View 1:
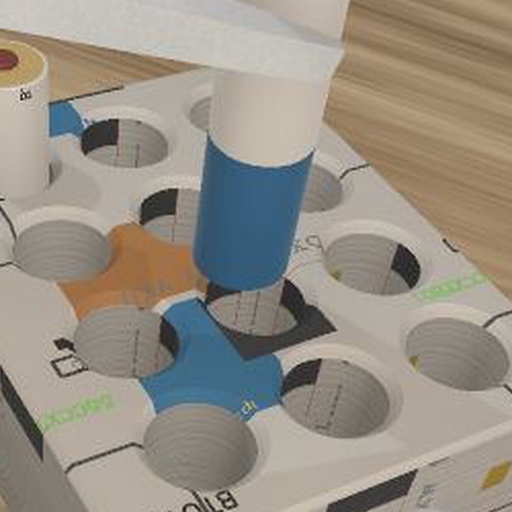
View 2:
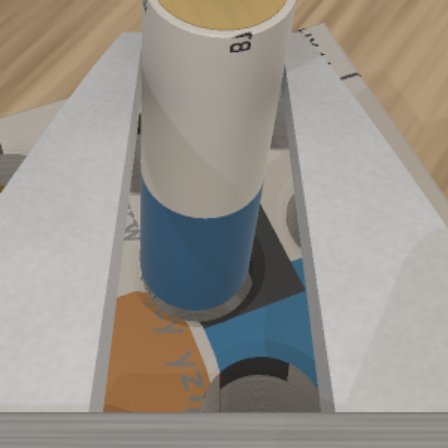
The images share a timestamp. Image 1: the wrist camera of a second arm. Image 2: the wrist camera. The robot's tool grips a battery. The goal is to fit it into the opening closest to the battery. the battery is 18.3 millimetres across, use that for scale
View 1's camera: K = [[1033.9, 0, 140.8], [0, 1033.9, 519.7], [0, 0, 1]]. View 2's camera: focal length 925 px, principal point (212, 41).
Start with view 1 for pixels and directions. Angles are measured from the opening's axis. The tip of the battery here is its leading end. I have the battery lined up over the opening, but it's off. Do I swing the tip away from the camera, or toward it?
Toward the camera.

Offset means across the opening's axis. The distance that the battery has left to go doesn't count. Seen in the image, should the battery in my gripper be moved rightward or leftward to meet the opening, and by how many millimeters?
Rightward, 4 mm

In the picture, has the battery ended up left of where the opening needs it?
Yes

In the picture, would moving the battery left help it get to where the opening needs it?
No
